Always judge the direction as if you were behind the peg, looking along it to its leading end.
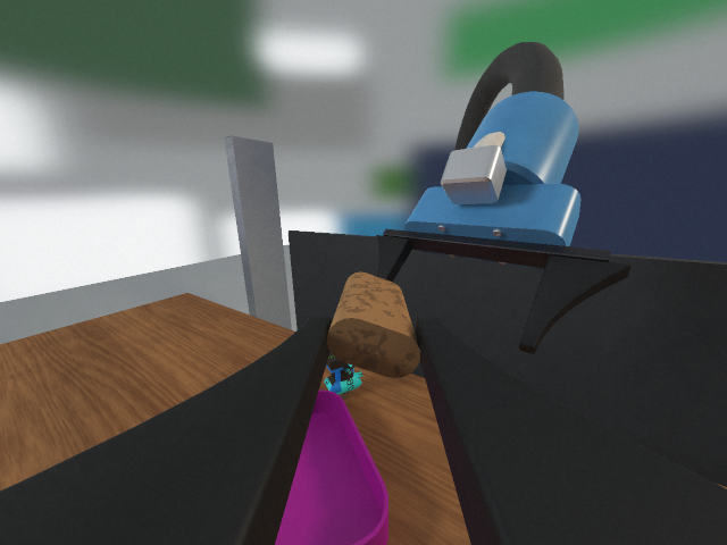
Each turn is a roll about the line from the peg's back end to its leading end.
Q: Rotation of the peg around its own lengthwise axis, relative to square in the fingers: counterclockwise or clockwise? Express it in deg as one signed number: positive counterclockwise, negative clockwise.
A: -19.5
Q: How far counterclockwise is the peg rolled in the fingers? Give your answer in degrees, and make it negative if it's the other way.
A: -19.5
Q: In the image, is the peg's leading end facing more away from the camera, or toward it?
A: away
